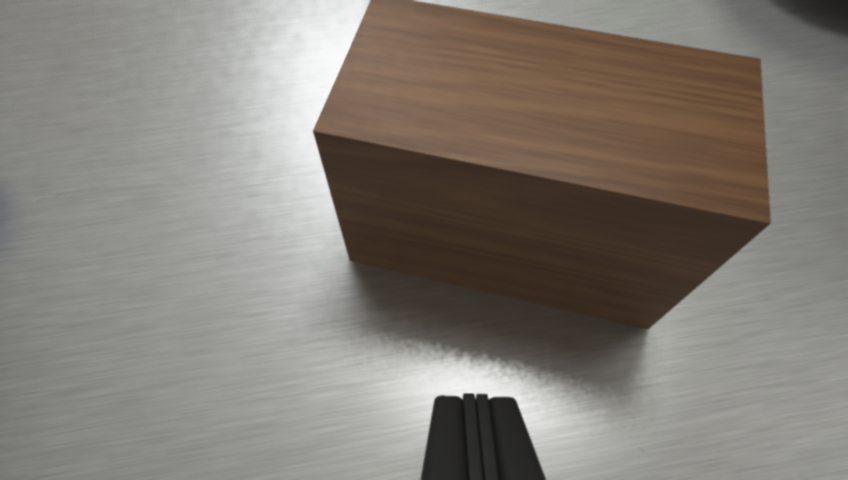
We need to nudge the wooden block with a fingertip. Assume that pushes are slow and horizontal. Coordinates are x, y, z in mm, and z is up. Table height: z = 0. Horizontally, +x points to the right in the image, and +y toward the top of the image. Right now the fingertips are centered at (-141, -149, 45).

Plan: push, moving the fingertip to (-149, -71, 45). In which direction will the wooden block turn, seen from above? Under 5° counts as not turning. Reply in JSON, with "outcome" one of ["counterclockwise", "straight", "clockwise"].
{"outcome": "clockwise"}
